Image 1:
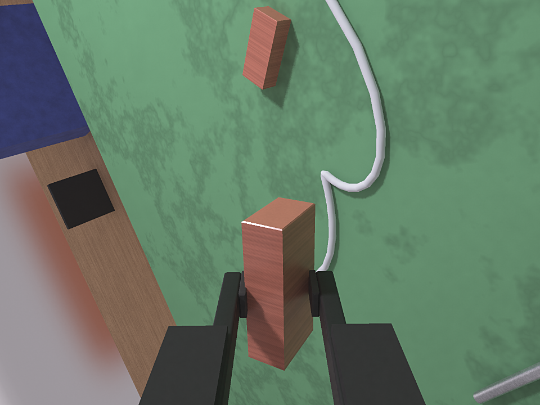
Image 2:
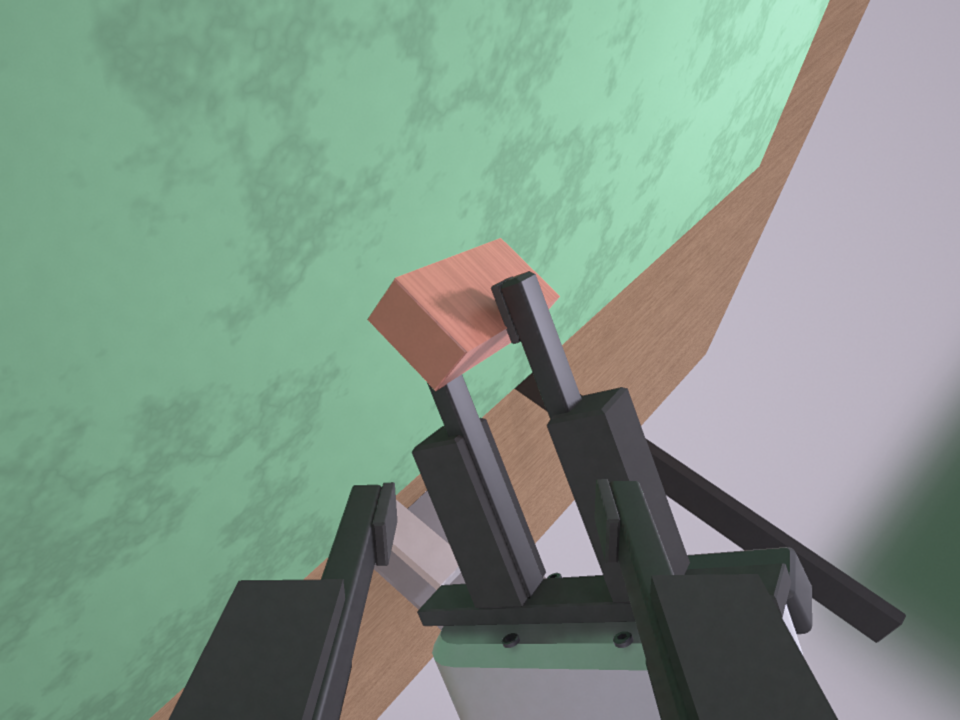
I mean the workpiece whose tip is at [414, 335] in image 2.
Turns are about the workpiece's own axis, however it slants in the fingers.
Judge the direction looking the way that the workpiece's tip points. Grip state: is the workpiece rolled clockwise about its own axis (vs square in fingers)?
yes
